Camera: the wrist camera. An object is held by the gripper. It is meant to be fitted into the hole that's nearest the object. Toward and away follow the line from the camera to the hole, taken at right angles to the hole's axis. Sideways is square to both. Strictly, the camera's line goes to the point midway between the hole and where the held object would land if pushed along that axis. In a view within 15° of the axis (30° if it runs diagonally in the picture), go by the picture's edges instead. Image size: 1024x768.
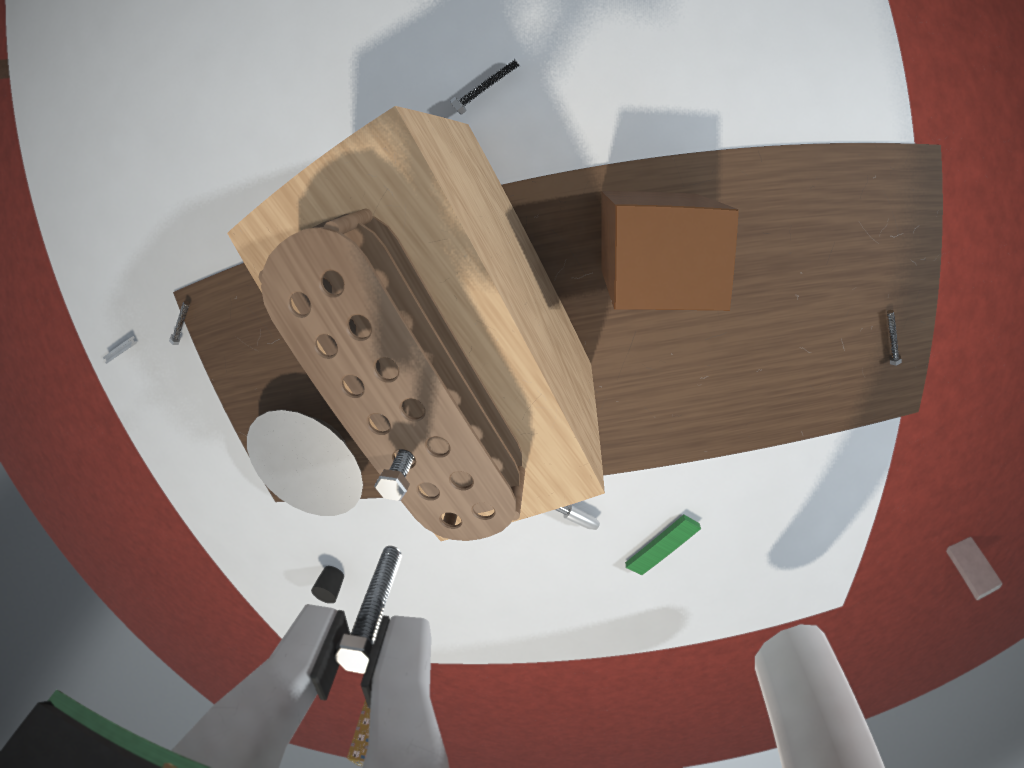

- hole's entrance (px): (428,491)
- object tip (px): (392,552)
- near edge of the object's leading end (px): (394,545)
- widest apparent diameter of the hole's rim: 22 px
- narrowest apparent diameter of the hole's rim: 15 px
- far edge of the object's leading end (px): (390,559)
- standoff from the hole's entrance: 3.13 cm
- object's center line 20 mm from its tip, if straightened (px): (372,605)
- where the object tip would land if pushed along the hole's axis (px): (418,485)
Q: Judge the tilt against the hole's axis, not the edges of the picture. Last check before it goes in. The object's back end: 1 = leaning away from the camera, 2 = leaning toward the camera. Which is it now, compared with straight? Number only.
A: 2
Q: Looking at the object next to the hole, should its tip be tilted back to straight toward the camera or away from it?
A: Its tip should be tilted back toward the camera.
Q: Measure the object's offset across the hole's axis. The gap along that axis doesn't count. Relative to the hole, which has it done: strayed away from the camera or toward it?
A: toward
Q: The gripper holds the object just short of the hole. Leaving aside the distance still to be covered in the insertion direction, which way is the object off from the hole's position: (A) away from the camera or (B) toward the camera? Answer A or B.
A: B
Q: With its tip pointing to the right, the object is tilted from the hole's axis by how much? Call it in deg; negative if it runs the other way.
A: -1
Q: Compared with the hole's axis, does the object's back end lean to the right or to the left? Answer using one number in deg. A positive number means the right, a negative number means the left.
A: +1
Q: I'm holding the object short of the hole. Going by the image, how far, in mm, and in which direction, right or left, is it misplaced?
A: 3.8 mm, left
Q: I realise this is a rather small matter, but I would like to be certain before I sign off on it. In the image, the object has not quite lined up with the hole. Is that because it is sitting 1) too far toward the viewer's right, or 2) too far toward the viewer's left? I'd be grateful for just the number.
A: 2
